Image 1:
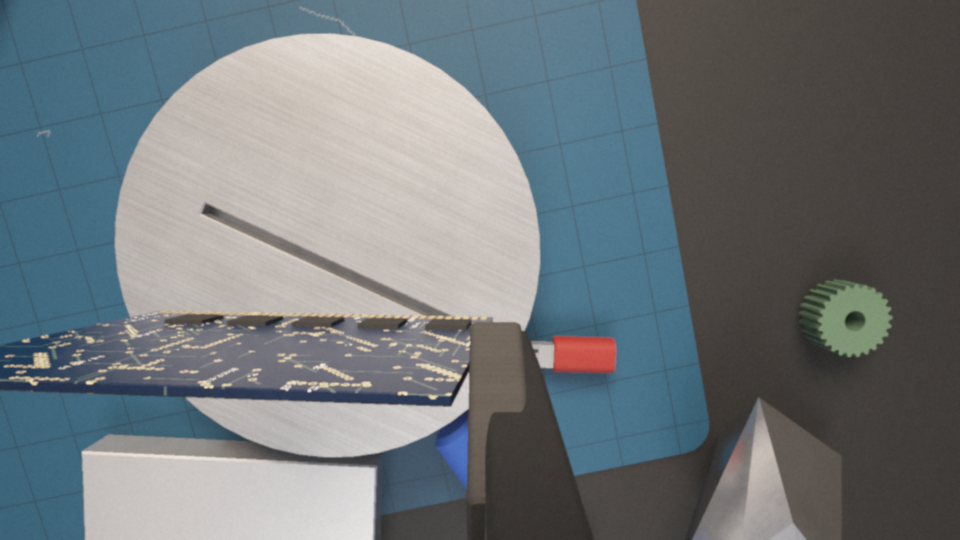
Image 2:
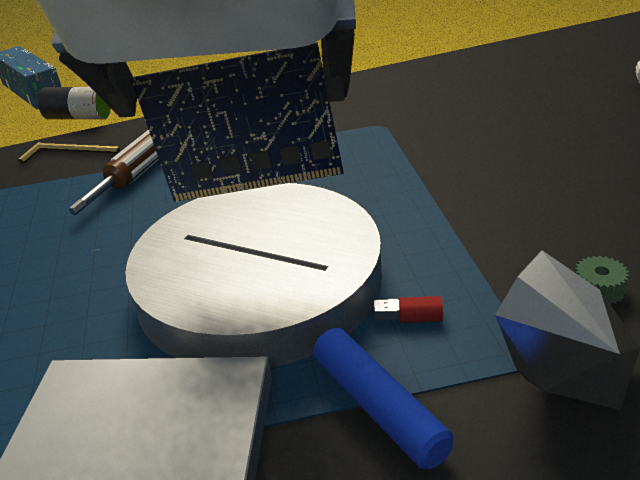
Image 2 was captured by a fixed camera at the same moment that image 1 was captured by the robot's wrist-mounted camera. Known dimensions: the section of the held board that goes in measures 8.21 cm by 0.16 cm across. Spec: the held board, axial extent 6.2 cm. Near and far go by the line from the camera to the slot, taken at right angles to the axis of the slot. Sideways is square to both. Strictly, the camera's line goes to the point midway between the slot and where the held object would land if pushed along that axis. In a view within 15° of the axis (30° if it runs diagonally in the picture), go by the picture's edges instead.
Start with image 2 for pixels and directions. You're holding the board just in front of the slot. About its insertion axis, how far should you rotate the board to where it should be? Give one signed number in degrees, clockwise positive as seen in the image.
+25°
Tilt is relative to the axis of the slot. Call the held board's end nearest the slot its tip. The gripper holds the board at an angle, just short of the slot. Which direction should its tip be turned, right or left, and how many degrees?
Left, 5 degrees
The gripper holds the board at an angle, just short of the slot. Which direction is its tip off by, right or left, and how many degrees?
Right, 5 degrees
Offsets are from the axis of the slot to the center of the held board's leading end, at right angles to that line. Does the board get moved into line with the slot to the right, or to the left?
left
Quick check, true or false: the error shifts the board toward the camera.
True
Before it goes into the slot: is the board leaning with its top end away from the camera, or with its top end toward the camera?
away
